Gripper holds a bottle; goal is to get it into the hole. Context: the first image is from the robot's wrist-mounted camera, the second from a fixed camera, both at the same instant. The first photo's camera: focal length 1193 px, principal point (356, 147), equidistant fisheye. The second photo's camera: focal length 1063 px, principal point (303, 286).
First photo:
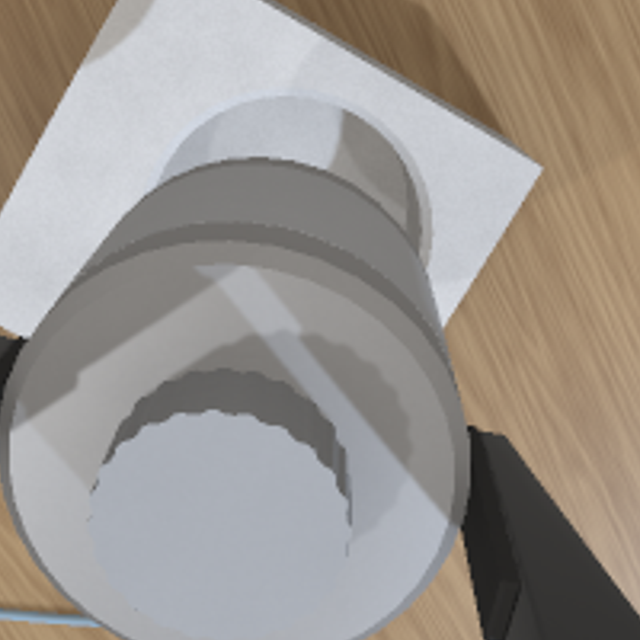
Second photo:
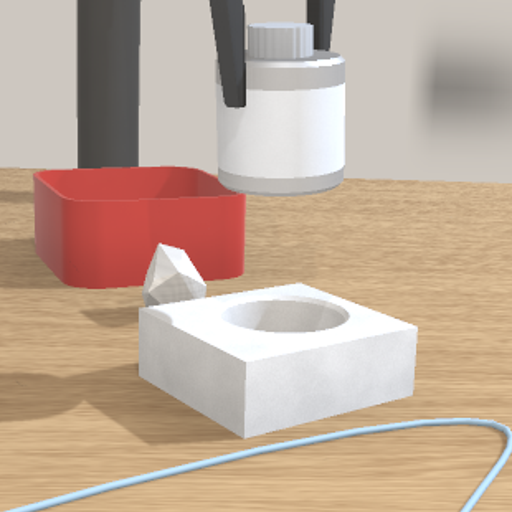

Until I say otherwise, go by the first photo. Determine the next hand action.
Swing the bottle's tail end 4 deg right, pivoting on its leading end. Shift the bottle 5.6 mm right and 0.9 mm toward the bottom of the picture. Then slide it straight in.
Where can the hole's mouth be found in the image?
(285, 234)
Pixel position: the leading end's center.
(259, 327)
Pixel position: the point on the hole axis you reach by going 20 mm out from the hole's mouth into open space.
(289, 261)
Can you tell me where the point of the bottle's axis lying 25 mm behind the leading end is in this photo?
(247, 386)
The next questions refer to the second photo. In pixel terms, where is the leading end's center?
(281, 182)
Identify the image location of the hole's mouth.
(283, 312)
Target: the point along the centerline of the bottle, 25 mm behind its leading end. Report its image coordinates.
(280, 124)
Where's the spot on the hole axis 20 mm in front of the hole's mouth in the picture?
(284, 269)
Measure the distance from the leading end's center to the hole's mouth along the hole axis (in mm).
59.4
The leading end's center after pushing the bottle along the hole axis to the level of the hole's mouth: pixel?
(276, 315)
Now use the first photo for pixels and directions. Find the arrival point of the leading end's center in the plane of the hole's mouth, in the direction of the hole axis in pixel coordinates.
(257, 231)
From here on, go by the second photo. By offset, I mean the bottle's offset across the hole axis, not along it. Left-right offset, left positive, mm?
2.9 mm
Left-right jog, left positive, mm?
-2.9 mm
